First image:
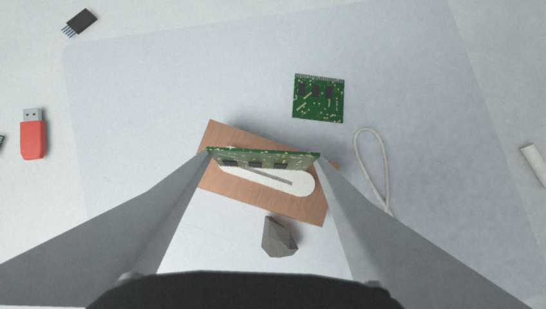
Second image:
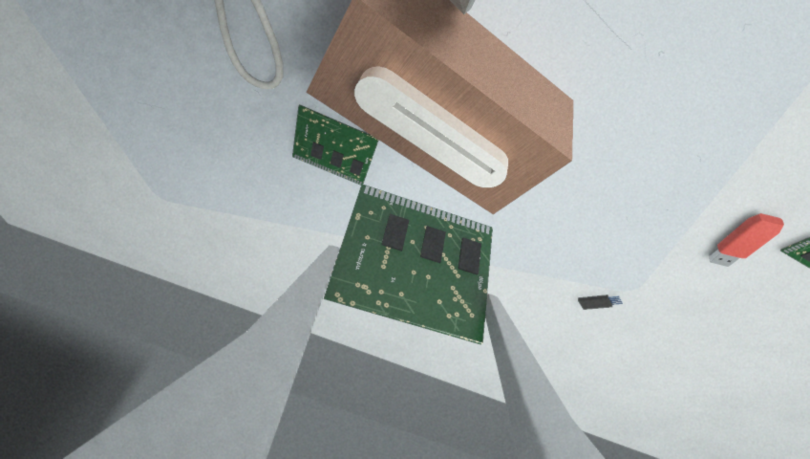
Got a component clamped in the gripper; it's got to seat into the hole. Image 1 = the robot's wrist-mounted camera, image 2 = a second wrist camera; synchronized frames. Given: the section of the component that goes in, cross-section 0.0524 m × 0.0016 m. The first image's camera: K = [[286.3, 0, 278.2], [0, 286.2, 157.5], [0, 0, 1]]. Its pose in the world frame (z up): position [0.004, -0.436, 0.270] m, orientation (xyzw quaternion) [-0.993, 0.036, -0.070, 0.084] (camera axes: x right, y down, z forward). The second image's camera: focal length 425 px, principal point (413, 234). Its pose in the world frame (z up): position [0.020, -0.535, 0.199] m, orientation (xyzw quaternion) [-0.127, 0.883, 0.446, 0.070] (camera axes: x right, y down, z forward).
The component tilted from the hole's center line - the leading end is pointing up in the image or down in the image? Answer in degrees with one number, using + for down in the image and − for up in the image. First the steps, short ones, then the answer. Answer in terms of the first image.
Leading end at (262, 167)
30 mm back along its center line: (263, 158)
If it were straight, that would be at (267, 159)
The difference has a component of 1.0 px up in the image
At about 1.91 px/mm, that's 1.0 / 1.91 = 0.5 mm
Its rear end leans asin(0.5 / 30) = 1° that way, so its leading end points down in the image
So: +1

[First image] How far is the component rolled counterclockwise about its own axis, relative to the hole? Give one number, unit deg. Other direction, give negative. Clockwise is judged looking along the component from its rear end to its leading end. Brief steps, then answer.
Across its leading end, its midline runs from (221, 165) to (303, 169)
Matched to the hole, that would run from (223, 154) to (302, 180)
So it's rolled about 15° counterclockwise
So: +15

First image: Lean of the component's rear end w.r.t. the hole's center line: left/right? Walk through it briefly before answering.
Leading end at (262, 167)
30 mm back along its center line: (263, 158)
If it were straight, that would be at (267, 159)
The difference has a component of 4.1 px left
At about 1.93 px/mm, that's 4.1 / 1.93 = 2.1 mm
Its rear end leans asin(2.1 / 30) = 4° that way, so its leading end points right
So: left

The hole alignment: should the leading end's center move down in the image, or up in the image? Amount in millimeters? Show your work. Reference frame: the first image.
Leading end at (262, 167), hole at (259, 172)
Gap along the axis ≈ 41.1 mm
Pushed straight in, it lands at (258, 174)
Its miss has a component of 2.8 px down in the image
Scale that way ≈ 1.31 px/mm
Offset = 2.8 / 1.31 = 2.1 mm
So: 2.1 mm up
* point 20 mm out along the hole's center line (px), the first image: (261, 168)
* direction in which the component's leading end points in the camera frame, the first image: [-0.06, 0.19, 0.98]
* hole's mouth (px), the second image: (445, 140)
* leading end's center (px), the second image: (428, 206)
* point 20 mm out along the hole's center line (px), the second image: (436, 171)
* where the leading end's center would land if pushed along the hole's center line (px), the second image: (448, 137)

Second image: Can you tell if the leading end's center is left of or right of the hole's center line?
right

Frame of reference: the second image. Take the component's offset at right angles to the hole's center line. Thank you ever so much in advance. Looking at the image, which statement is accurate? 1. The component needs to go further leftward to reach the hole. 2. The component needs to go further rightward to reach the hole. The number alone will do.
1
